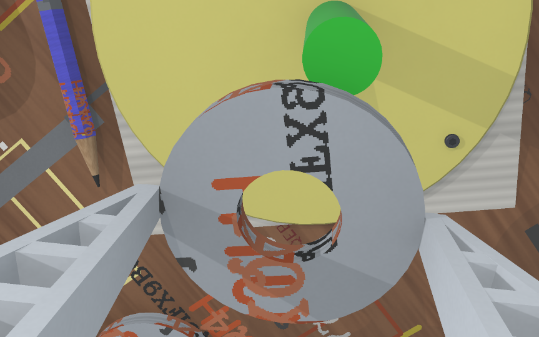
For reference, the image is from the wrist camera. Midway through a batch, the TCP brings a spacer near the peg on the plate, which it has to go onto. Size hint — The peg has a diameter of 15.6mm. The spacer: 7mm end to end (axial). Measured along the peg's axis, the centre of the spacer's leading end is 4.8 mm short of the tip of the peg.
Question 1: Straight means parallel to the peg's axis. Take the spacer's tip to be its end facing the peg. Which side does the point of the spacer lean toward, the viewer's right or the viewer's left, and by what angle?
The viewer's right, 2°
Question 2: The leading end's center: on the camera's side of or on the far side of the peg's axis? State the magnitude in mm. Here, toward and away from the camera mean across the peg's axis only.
Far side, 29.1 mm
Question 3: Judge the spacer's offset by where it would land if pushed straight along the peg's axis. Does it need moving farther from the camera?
No.
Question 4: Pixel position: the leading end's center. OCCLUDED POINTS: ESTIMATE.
(291, 202)
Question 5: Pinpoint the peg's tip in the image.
(342, 58)
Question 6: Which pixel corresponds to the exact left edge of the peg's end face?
(302, 59)
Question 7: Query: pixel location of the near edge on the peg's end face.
(342, 16)
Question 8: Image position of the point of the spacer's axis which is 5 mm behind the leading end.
(289, 213)
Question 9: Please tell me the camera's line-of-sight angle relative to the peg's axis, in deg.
11 degrees
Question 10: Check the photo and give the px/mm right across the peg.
5.1
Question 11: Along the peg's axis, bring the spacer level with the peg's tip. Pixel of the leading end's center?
(292, 192)
